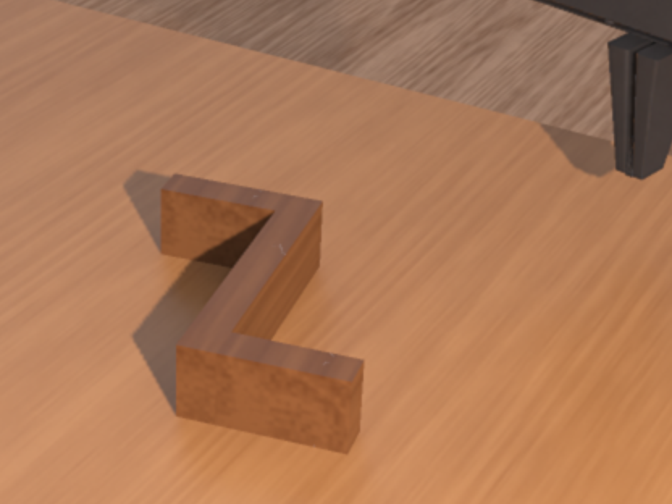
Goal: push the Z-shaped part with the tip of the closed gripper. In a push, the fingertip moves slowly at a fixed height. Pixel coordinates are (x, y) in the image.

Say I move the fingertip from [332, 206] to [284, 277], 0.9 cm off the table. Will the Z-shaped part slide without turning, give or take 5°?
Yes.

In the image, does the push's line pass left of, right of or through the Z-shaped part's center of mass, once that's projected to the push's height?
Through it

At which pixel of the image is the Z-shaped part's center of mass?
[253, 302]
